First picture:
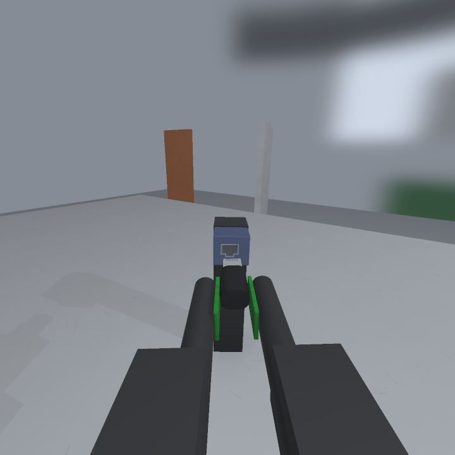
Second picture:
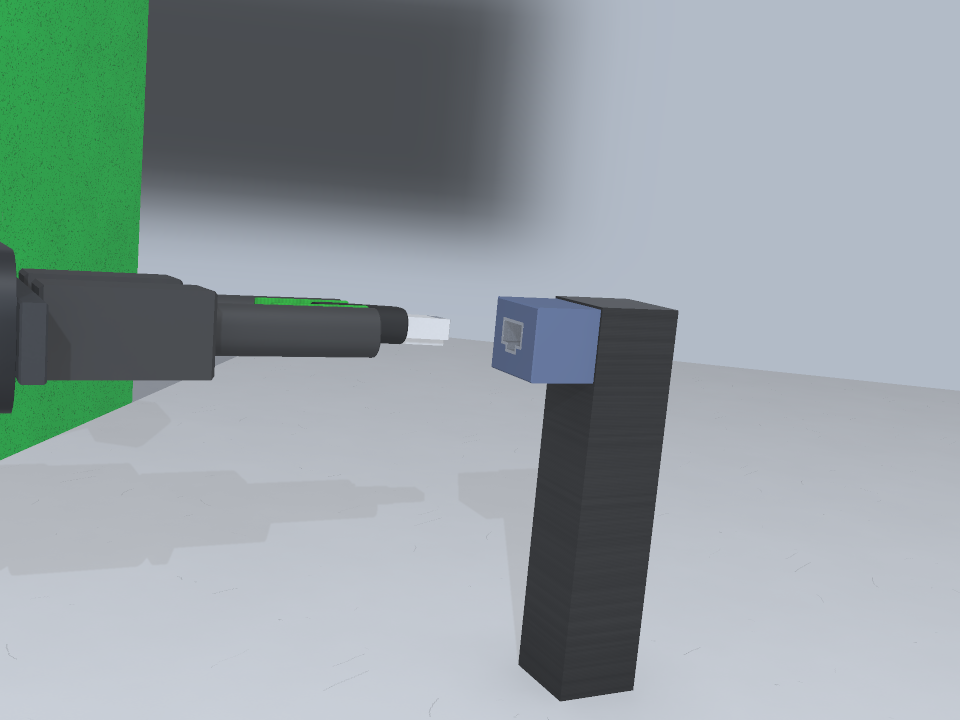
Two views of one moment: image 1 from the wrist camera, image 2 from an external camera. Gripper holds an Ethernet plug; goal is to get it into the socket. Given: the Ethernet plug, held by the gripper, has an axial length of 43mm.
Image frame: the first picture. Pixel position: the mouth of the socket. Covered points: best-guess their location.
[229, 249]
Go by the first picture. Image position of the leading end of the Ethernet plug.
[232, 263]
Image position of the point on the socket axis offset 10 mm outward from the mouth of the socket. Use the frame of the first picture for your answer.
[229, 254]
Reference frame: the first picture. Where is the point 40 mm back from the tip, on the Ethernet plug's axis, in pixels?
[234, 296]
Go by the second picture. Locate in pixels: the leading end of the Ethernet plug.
[442, 327]
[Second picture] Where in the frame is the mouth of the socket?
[512, 333]
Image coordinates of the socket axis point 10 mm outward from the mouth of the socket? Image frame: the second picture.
[485, 332]
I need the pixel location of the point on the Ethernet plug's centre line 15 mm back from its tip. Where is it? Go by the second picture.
[399, 325]
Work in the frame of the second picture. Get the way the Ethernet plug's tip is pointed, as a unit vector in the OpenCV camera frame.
[0.89, 0.04, 0.46]
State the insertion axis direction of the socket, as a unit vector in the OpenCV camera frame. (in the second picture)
[0.89, 0.01, 0.45]
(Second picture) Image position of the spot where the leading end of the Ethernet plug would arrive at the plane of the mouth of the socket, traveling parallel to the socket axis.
[514, 329]
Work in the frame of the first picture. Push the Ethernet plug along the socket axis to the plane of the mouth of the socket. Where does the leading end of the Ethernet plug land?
[231, 247]
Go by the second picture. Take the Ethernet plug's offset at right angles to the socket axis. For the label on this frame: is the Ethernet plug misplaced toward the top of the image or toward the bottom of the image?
Top
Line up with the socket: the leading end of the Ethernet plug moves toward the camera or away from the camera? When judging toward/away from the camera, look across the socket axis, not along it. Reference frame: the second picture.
Away
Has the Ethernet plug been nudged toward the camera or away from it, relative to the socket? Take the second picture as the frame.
Toward it
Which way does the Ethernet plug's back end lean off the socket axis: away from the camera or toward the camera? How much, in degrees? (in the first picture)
Toward, 1.7 deg
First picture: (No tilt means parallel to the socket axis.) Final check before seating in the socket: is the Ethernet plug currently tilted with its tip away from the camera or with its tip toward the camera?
It is tilted with its tip 1.7° away from the camera.
